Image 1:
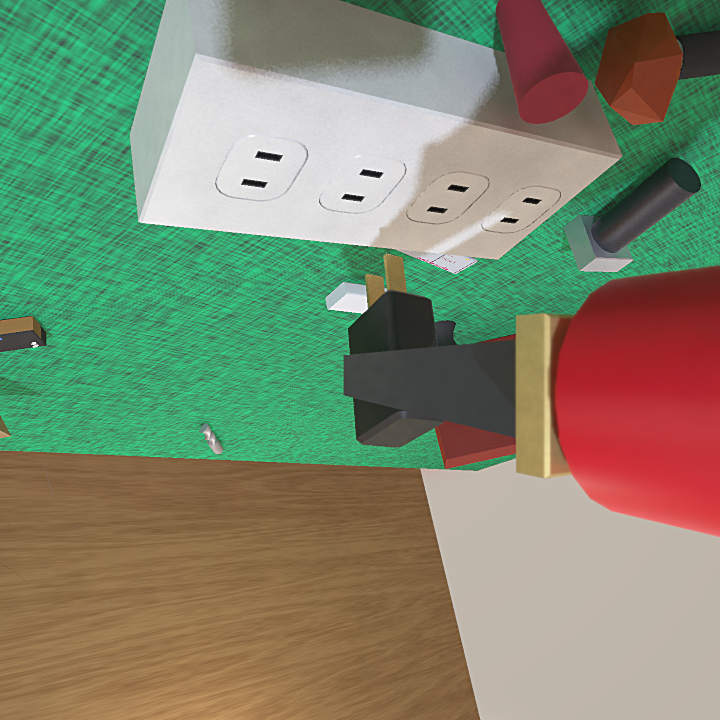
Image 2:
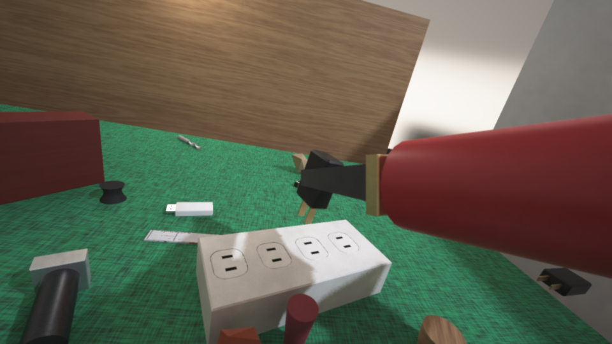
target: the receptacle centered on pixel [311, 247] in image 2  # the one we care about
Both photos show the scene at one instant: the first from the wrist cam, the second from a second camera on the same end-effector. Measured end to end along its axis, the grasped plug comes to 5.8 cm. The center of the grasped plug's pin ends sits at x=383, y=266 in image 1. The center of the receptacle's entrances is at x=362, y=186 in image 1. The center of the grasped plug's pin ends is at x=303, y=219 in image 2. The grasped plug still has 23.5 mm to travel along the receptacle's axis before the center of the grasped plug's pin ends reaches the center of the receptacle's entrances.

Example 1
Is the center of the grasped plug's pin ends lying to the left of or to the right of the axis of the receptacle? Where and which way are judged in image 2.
Left
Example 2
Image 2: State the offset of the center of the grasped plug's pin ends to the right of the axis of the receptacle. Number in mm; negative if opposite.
-12
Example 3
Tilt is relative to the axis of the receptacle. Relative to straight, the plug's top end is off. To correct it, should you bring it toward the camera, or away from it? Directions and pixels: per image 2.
toward
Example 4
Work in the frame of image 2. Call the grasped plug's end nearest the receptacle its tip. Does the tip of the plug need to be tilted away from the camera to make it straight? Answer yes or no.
yes
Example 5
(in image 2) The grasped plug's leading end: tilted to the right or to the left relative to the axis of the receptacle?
Left
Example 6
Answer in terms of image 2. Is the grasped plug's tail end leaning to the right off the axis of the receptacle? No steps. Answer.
Yes
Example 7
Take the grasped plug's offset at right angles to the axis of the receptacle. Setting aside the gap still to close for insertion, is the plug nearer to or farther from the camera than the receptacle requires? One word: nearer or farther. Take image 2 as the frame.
farther
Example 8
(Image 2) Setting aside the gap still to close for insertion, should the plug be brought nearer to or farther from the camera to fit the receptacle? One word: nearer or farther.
nearer
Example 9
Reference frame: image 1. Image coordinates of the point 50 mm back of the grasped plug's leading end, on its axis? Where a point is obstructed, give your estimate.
x=398, y=408
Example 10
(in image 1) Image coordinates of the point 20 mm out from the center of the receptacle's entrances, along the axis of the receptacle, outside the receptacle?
x=375, y=238
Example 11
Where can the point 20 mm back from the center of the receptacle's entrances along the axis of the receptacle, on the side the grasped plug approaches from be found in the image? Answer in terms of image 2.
x=316, y=228
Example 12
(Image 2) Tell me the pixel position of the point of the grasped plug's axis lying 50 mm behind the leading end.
x=324, y=165
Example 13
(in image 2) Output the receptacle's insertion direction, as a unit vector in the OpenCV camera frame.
[-0.20, 0.92, 0.34]
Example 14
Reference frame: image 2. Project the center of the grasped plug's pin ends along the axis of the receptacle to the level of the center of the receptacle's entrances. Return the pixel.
x=298, y=242
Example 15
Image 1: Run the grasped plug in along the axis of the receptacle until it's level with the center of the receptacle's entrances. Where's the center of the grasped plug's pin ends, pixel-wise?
x=368, y=206
